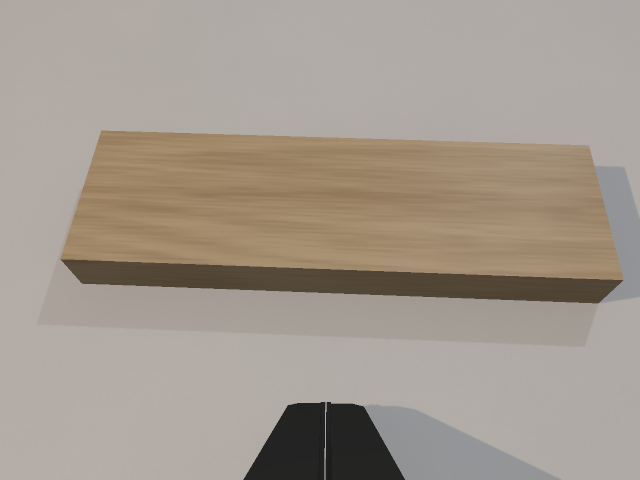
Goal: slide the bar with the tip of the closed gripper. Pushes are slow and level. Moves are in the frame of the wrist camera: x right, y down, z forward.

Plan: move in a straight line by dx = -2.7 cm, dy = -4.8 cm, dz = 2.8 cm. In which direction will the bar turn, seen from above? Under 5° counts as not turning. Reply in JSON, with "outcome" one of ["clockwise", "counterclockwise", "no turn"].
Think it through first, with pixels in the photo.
The push goes from (325, 410) to (215, 180).
In the photo, it goes mostly up.
The center of mass is at (339, 213).
The push's line passes left of the center of mass.
Pushing up, left of the center of mass, turns it clockwise.
Answer: {"outcome": "clockwise"}

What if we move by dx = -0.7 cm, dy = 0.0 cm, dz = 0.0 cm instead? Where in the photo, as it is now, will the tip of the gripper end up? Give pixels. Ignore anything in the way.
(288, 410)

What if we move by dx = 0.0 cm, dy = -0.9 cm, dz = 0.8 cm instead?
(326, 355)
